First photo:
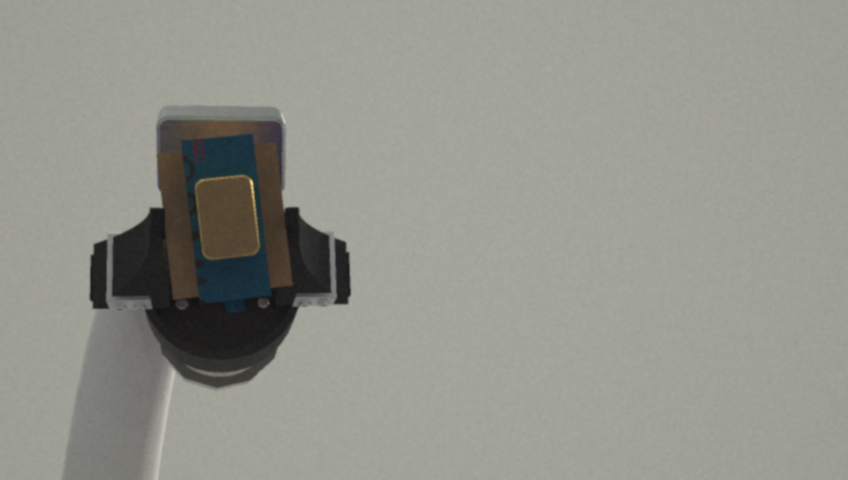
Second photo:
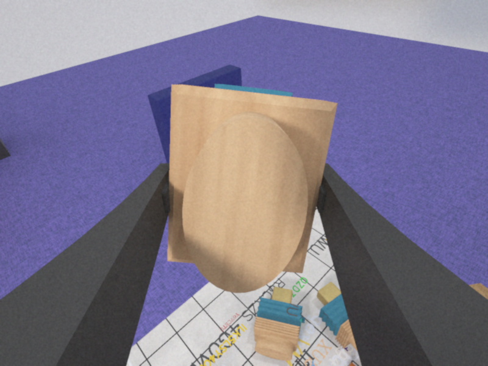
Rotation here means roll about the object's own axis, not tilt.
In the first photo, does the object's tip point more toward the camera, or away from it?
toward
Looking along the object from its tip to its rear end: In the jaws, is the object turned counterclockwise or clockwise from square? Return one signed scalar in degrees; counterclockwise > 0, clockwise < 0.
6
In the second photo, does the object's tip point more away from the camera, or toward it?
away
